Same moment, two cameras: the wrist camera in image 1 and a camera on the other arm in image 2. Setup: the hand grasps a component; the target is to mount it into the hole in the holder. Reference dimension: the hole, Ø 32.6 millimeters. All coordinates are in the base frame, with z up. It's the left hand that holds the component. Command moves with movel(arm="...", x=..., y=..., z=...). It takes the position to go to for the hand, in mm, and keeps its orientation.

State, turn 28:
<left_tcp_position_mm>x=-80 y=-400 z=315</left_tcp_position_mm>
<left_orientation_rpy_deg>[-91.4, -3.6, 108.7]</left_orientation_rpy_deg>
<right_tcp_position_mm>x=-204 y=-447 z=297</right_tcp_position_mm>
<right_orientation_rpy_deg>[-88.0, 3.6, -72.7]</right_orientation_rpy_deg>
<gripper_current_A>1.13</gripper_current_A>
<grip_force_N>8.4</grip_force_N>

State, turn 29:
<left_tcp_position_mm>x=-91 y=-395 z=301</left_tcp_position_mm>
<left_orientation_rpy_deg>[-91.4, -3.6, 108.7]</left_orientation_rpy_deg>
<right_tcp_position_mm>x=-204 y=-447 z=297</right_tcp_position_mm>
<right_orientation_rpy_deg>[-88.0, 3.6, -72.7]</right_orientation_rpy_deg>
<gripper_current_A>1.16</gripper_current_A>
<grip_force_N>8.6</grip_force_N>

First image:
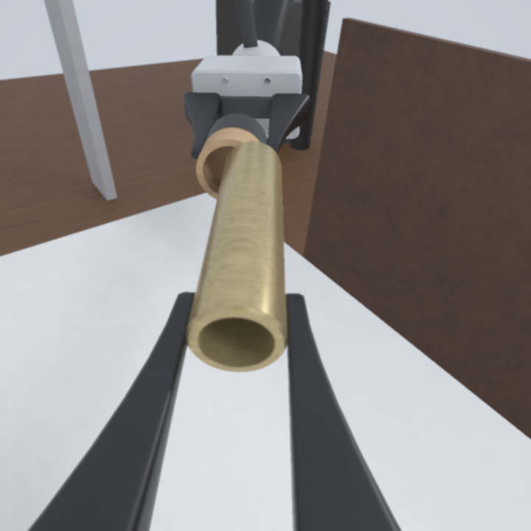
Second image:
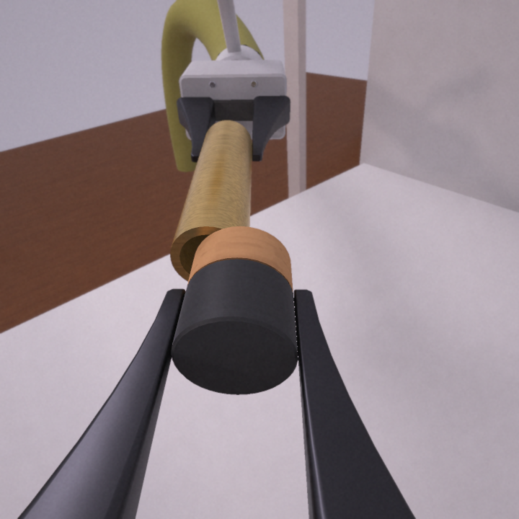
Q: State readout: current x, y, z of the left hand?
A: x=-91 y=-395 z=301

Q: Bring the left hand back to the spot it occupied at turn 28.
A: movel(arm="left", x=-80, y=-400, z=315)

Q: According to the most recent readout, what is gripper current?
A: 1.16 A
